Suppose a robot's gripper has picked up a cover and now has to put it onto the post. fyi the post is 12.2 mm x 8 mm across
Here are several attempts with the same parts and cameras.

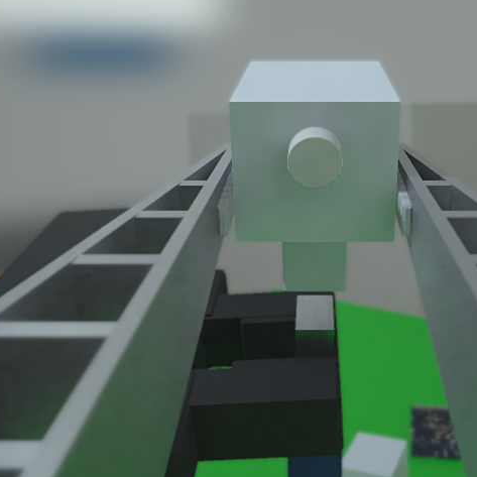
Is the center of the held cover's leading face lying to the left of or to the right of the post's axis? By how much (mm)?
0.0 mm
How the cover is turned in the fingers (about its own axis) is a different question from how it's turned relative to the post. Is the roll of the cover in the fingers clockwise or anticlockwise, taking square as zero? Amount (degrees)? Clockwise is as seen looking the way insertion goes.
0 deg
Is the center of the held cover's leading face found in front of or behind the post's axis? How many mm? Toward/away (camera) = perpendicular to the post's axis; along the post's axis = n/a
0.0 mm
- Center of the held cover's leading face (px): [314, 269]
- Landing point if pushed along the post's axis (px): [314, 311]
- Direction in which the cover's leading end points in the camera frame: [0.00, 0.95, 0.30]
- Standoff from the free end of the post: 10.6 mm

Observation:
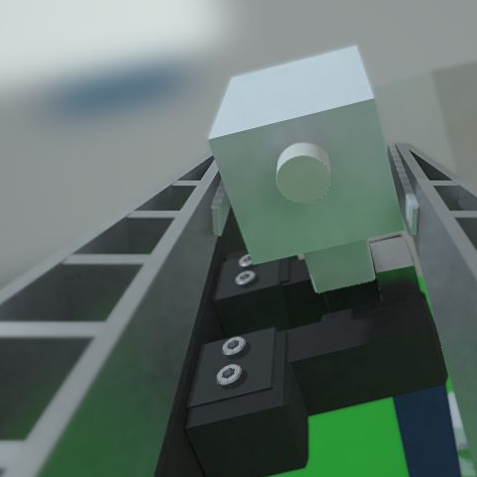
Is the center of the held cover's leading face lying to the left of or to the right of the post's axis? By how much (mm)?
10.5 mm left
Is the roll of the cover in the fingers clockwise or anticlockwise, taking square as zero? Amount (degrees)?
1 deg anticlockwise
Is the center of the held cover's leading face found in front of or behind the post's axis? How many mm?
1.4 mm in front
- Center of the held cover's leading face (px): [343, 262]
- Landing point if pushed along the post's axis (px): [343, 266]
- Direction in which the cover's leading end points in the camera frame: [0.25, 0.89, 0.37]
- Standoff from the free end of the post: 1.0 mm

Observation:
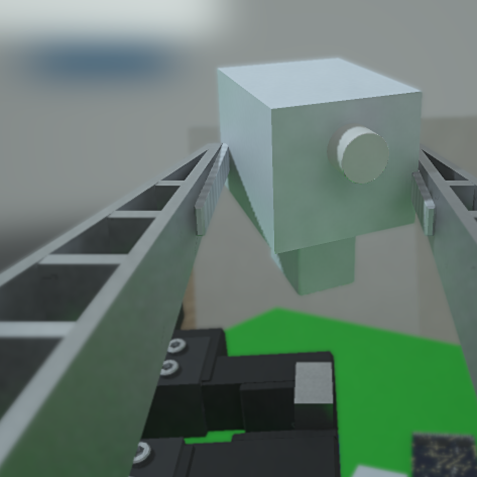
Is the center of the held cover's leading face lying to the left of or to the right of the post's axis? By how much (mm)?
0.4 mm left
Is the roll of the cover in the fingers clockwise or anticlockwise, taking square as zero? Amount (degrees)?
24 deg anticlockwise
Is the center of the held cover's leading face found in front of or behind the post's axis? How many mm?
4.0 mm behind
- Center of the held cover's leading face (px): [311, 269]
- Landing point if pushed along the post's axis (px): [311, 369]
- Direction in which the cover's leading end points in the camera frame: [0.00, 0.95, 0.30]
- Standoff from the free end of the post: 25.4 mm

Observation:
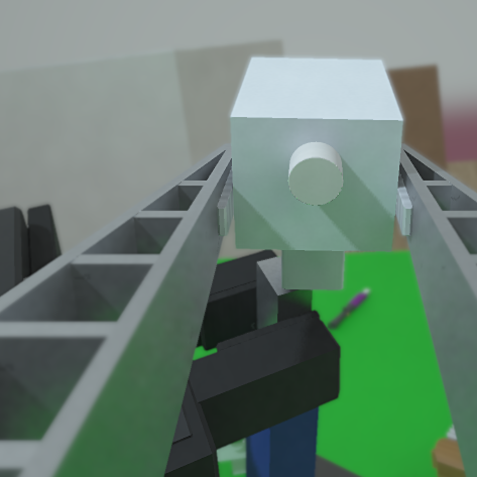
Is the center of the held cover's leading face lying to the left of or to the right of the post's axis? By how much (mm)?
6.0 mm right
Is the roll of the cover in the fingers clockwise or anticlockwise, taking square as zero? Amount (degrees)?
0 deg
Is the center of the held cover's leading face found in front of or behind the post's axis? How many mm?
0.6 mm behind
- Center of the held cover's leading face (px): [312, 264]
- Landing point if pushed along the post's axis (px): [312, 272]
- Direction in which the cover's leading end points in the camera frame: [-0.02, 0.92, 0.39]
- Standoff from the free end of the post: 2.1 mm

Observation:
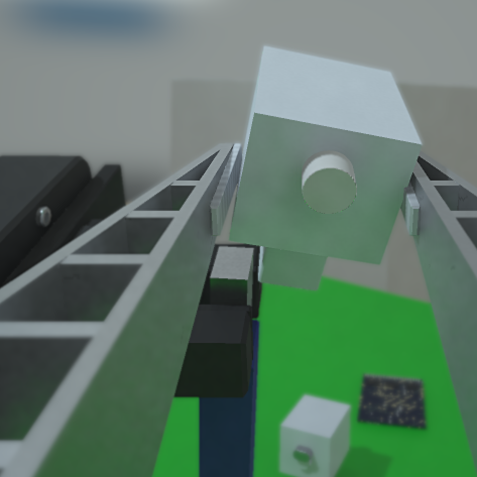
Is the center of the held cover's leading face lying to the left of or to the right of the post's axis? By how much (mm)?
12.1 mm right
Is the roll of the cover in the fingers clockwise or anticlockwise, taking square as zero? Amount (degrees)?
2 deg anticlockwise
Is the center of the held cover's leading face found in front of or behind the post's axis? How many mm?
3.3 mm in front
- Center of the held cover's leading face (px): [288, 260]
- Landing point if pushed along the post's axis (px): [287, 271]
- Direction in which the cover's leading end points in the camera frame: [-0.22, 0.88, 0.42]
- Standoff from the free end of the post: 2.8 mm

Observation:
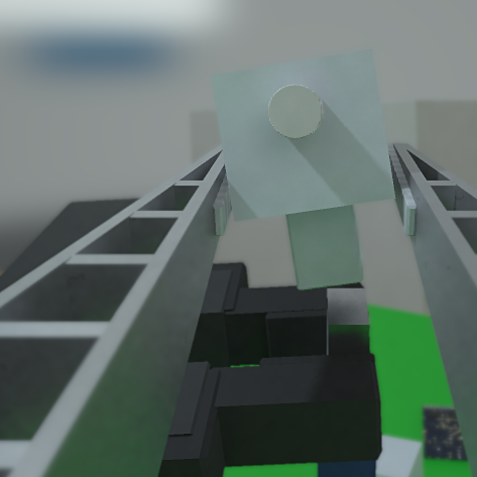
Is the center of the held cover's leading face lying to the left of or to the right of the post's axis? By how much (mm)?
3.1 mm left
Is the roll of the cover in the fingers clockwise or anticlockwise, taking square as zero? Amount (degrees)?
4 deg clockwise
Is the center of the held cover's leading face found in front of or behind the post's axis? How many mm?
0.4 mm behind
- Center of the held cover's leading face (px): [332, 273]
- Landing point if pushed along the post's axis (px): [332, 303]
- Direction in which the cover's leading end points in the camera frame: [0.15, 0.99, 0.01]
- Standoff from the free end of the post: 7.0 mm

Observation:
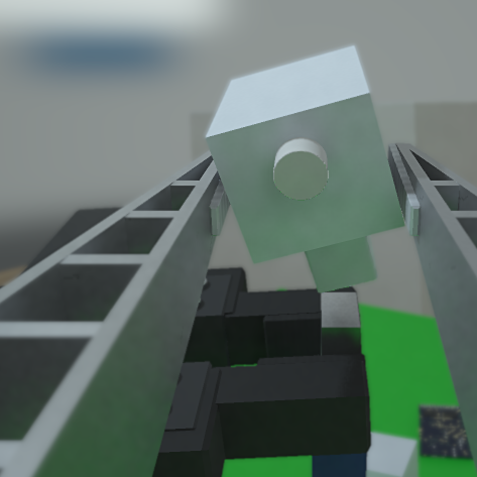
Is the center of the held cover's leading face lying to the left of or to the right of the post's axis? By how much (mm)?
1.1 mm right
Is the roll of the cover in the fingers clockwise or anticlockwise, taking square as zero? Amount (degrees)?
0 deg
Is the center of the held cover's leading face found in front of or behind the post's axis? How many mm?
1.9 mm behind
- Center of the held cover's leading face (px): [345, 263]
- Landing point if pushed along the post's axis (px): [345, 304]
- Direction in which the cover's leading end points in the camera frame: [0.28, 0.90, 0.34]
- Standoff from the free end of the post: 10.2 mm

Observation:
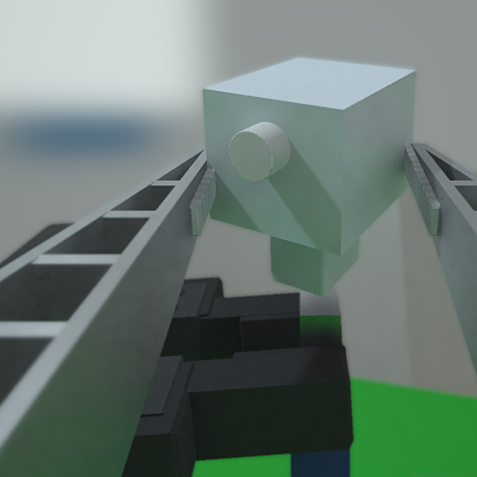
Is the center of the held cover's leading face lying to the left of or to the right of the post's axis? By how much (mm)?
0.5 mm left
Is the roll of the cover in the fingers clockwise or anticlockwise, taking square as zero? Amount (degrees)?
29 deg clockwise
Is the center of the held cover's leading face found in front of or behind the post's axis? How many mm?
2.9 mm behind
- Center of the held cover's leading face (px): [316, 269]
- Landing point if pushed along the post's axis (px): [316, 294]
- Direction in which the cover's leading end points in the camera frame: [0.00, 0.95, 0.30]
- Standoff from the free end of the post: 5.7 mm
